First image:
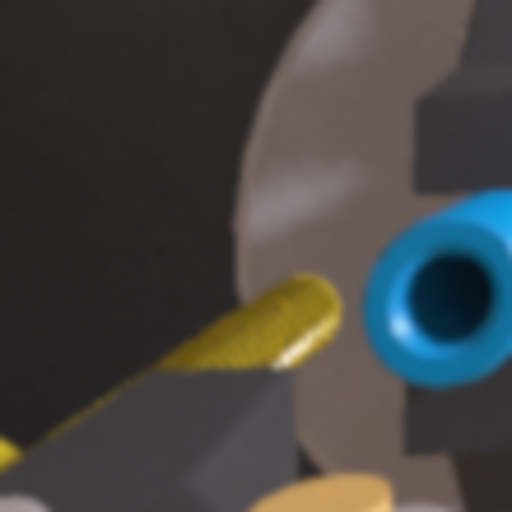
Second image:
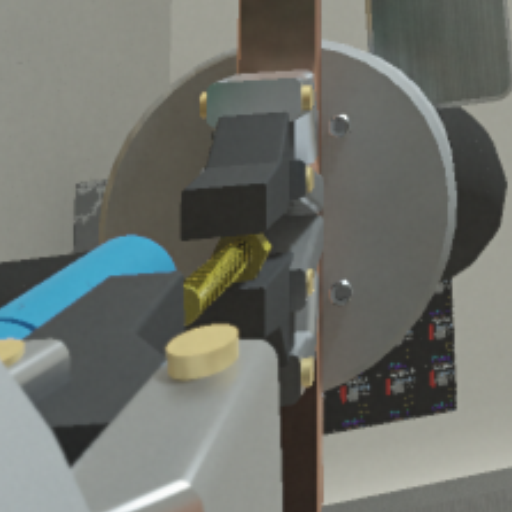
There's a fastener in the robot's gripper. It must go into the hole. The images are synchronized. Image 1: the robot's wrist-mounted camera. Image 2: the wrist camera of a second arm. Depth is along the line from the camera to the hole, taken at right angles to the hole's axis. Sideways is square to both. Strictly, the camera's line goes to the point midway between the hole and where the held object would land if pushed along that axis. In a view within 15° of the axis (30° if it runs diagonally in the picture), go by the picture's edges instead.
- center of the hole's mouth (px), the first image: (446, 300)
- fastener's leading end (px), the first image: (303, 312)
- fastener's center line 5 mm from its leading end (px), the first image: (263, 341)
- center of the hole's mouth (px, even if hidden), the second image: (130, 285)
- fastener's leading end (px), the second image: (181, 306)
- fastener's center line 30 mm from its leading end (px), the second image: (238, 255)
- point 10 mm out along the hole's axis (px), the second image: (171, 253)
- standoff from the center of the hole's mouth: 9.5 mm
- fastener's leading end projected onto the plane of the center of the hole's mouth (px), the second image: (143, 342)
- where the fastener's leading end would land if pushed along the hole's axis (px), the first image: (349, 287)
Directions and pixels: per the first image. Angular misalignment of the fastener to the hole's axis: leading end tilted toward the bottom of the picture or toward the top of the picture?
up
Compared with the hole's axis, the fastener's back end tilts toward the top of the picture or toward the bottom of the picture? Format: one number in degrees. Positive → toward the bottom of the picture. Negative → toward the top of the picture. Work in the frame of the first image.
4
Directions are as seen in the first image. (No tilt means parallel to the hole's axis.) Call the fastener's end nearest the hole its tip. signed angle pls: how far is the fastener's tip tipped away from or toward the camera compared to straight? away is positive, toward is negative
-11°
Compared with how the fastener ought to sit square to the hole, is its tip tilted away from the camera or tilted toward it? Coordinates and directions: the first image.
Toward it
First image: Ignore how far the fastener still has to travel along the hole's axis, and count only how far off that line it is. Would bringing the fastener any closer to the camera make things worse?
No
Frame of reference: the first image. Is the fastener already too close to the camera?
No
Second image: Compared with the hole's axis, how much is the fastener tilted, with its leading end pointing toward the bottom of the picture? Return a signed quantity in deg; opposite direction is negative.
-1
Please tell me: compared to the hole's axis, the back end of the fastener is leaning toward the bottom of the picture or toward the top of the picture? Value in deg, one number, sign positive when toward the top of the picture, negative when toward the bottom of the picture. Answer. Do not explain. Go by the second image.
-1
